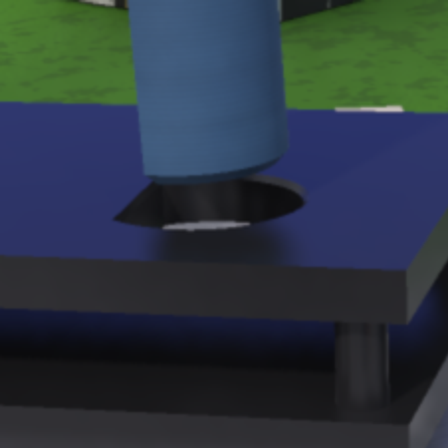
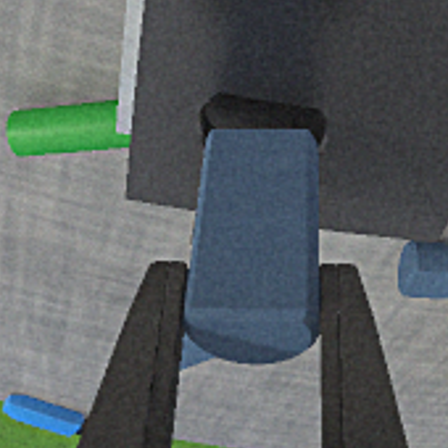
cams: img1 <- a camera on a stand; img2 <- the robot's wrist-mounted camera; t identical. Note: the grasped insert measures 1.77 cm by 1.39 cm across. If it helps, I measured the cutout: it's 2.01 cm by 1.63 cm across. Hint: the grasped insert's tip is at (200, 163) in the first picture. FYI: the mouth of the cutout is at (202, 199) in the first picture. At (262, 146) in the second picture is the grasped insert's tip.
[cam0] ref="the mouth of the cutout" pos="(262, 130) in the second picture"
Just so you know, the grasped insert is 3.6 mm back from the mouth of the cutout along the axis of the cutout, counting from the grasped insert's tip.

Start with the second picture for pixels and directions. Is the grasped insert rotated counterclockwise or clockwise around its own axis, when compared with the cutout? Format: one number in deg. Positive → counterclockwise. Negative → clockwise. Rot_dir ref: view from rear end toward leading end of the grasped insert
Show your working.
Across its leading end, its midline runs from (213, 146) to (310, 146)
Matched to the cutout, that would run from (213, 138) to (309, 154)
So it's rolled about 13° counterclockwise
Final answer: +13
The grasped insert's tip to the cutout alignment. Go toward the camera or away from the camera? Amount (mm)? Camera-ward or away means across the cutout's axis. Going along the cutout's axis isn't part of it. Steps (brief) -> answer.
The second picture: leading end at (262, 146), cutout at (262, 130)
The first picture: leading end at (200, 163), cutout at (202, 199)
Let g be the gap along the axis, d the offset away from the second picture's camera, and s the offset to the right in the second picture
s ≈ 0.0 mm
In the second picture it looks 2.6 mm out along the axis: 0.74 g + 0.68 d = 2.6
In the first picture it looks 0.0 mm across the axis (right is positive): 0.99 d + 0.14 s = 0.0
Solving: g = 3.5 mm, d = 0.0 mm
Final answer: 0.0 mm
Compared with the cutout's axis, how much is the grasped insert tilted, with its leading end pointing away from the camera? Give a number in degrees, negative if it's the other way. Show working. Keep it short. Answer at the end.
If it were straight, the grasped insert would be seen about 49° from end-on
It's seen about 46° from end-on
Its rear end leans 49 - 46 = 3° toward the camera, so its leading end points away from the camera
Final answer: +3
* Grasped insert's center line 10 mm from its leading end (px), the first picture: (191, 62)
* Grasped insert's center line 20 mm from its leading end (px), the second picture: (255, 248)
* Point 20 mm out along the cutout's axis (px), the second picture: (256, 231)
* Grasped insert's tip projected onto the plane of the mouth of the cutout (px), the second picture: (263, 130)
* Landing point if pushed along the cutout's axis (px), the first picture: (201, 199)
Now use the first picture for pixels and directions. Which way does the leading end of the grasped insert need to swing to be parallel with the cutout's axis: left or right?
Left
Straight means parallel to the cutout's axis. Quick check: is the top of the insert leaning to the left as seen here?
Yes.
